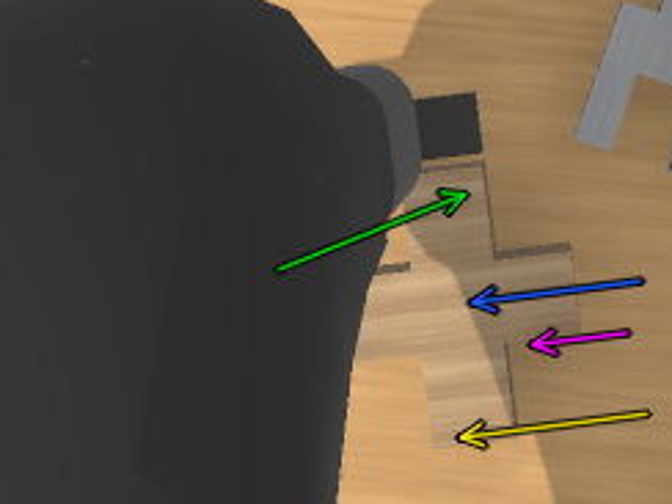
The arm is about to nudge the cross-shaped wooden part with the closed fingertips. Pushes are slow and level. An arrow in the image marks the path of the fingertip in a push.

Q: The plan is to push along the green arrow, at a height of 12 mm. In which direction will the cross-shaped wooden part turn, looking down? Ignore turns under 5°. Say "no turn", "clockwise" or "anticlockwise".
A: clockwise
